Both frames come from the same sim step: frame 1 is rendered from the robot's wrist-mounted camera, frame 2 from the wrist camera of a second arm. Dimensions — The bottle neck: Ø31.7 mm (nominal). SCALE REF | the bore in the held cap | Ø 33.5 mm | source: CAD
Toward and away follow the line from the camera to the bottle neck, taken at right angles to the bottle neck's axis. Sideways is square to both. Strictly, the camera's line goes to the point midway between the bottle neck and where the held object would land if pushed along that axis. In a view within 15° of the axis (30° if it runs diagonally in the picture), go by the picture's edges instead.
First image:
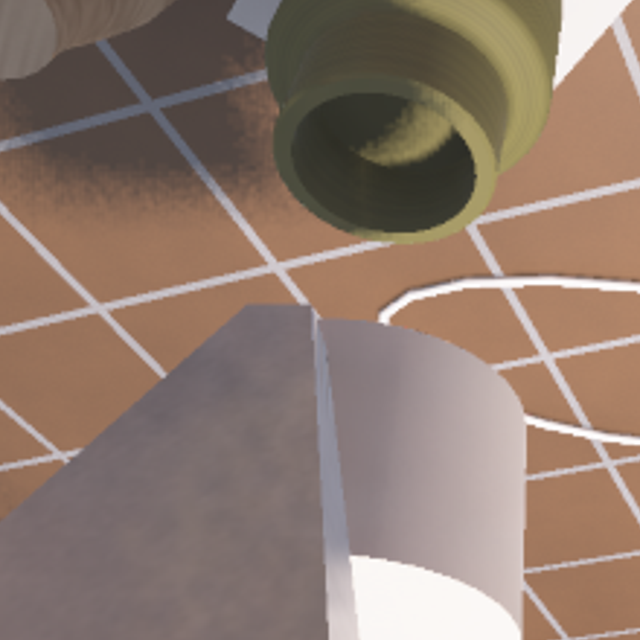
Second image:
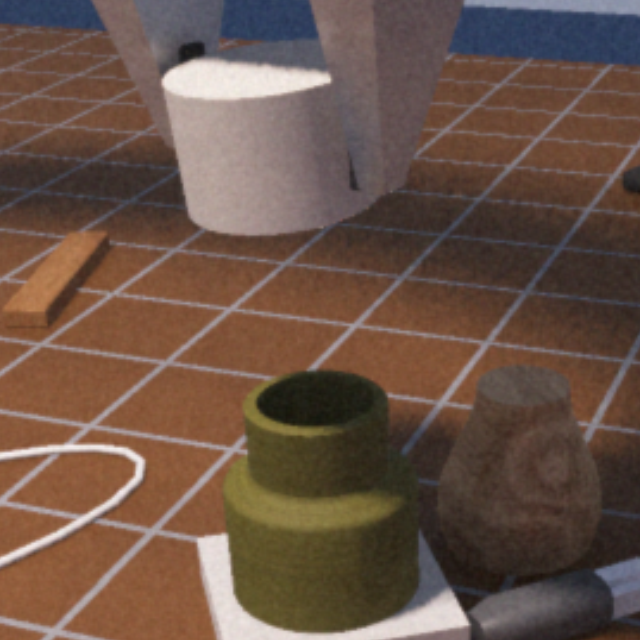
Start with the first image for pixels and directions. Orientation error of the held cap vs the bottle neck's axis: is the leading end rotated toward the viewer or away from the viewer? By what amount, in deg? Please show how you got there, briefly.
Leading end at [352, 426]
10 mm back along its center line: [339, 507]
If it were straight, that would be at [331, 505]
The difference has a component of 1.1 px away from the viewer
At about 5.21 px/mm, that's 1.1 / 5.21 = 0.2 mm
Its rear end leans asin(0.2 / 10) = 1° that way, so its leading end points toward the viewer
So: 1 degree toward
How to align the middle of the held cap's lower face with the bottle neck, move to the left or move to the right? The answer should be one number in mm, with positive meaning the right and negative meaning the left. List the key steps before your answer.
Leading end at [352, 426], bottle neck at [384, 167]
Gap along the axis ≈ 45.3 mm
Pushed straight on, it lands at [421, 167]
Its miss has a component of 35.4 px to the right
Scale that way ≈ 7.23 px/mm
Offset = 35.4 / 7.23 = 4.9 mm
So: -4.9
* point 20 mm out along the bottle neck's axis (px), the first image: [354, 266]
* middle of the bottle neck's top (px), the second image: [315, 399]
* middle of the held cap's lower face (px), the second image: [285, 199]
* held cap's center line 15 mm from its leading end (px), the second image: [273, 121]
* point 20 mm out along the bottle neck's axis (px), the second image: [310, 312]
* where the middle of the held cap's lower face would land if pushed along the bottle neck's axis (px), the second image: [299, 408]
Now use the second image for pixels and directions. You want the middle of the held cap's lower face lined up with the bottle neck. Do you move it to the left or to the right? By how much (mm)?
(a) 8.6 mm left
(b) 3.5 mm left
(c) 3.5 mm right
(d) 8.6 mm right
c
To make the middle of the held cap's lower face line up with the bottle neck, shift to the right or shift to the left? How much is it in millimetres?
3.5 mm right
